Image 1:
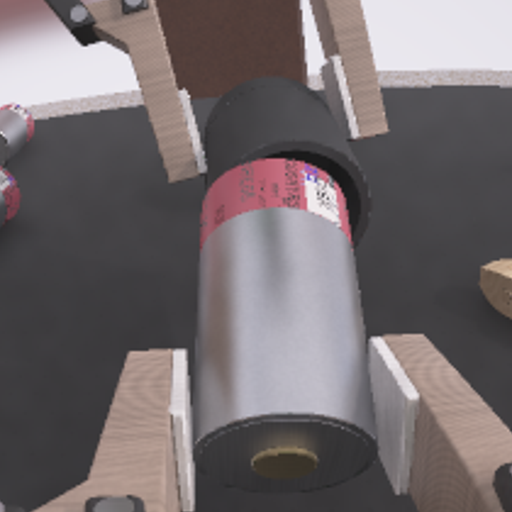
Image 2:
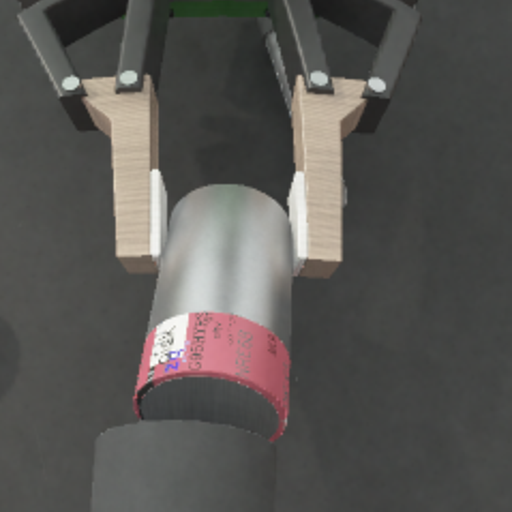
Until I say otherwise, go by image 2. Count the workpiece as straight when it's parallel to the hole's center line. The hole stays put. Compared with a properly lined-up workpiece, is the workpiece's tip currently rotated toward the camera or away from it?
The tip is rotated 13.6° toward the camera.

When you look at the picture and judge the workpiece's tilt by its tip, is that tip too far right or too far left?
The tip is too far left.

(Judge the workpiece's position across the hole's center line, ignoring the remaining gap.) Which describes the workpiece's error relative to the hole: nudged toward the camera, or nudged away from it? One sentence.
It's nudged toward the camera.

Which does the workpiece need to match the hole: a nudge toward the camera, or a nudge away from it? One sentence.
It needs a nudge away from the camera.

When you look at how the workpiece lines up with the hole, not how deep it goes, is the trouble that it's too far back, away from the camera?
No

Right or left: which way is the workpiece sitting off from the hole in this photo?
right

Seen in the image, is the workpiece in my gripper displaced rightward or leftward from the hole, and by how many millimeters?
Rightward, 5 mm

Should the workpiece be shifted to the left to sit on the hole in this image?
Yes
